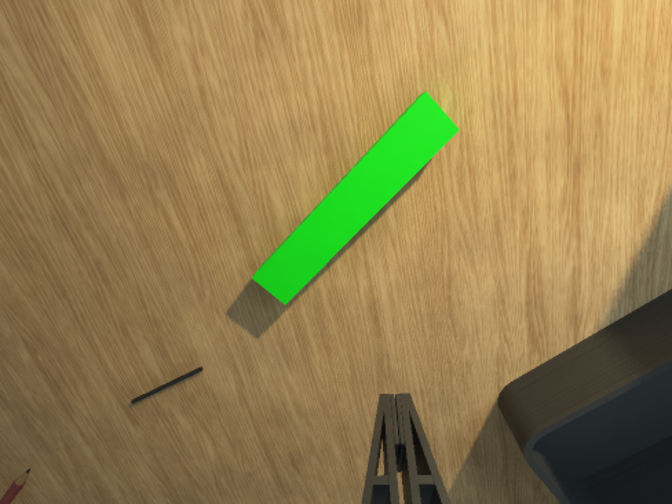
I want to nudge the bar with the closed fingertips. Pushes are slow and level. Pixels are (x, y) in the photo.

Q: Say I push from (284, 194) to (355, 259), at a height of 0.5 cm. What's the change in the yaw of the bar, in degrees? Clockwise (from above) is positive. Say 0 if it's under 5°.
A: -38
